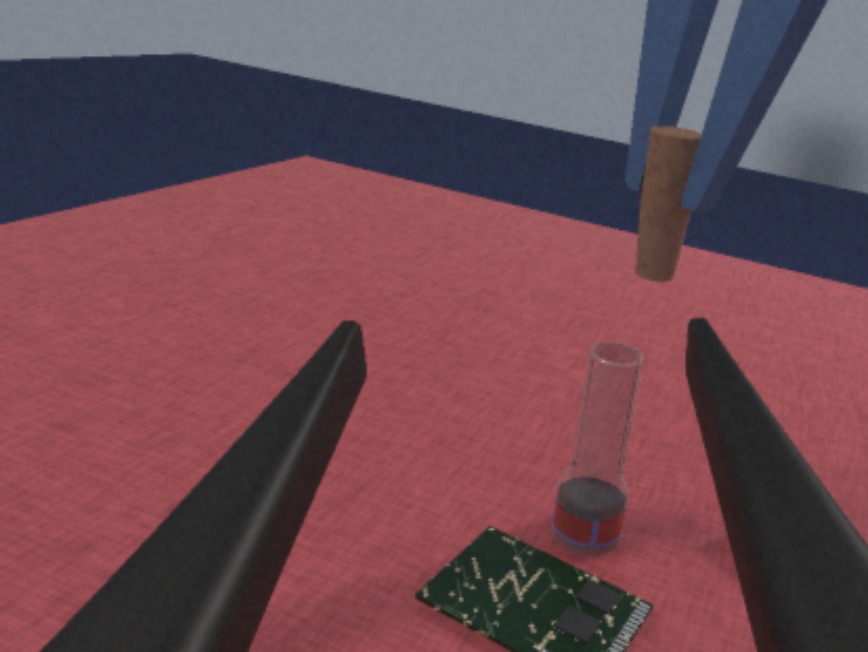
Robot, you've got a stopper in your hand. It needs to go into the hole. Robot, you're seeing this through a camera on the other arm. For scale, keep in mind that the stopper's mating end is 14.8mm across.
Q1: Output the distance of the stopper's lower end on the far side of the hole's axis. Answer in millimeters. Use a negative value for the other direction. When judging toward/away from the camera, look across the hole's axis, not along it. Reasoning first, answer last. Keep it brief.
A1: Lower end at (654, 274), hole at (617, 352)
Gap along the axis ≈ 33.3 mm
Pushed straight in, it lands at (636, 374)
Its miss has a component of 17.5 px toward the camera
Scale that way ≈ 1.37 px/mm
Offset = 17.5 / 1.37 = 12.8 mm
Answer: -12.8
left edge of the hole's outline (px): (594, 348)
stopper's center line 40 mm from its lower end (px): (676, 142)
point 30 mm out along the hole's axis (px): (631, 267)
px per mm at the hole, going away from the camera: 1.3
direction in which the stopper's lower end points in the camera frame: [-0.13, 0.93, 0.33]
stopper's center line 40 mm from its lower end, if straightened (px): (678, 142)
